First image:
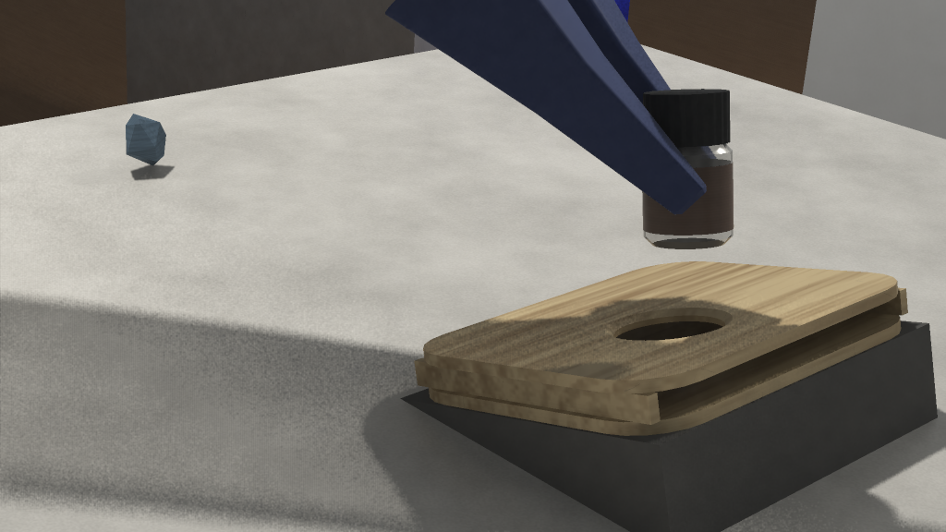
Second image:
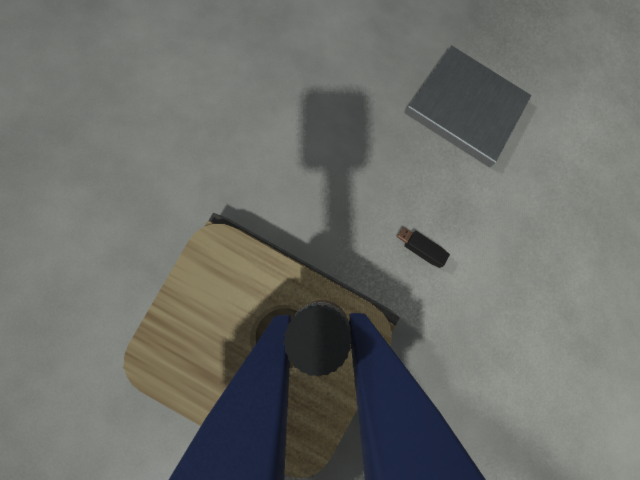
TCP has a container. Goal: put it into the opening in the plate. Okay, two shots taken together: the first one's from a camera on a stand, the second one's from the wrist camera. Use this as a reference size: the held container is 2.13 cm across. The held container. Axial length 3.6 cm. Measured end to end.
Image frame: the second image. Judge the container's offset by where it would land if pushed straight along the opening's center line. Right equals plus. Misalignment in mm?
17.4 mm
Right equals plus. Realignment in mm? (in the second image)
-17.4 mm
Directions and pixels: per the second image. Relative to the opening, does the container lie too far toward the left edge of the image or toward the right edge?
It lies too far toward the right edge.
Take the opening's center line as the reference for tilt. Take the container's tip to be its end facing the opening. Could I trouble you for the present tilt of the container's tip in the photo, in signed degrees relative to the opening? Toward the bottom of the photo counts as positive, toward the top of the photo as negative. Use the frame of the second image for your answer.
+5°
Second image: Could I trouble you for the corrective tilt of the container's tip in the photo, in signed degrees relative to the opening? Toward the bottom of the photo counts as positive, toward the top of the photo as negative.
-5°
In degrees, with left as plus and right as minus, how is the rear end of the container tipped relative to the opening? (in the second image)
+3°
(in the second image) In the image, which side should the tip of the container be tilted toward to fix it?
Left
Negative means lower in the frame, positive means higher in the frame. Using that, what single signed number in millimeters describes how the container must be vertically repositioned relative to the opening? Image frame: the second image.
-10.8 mm
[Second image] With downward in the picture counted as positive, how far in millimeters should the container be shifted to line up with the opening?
+10.8 mm
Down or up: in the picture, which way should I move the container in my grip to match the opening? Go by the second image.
down
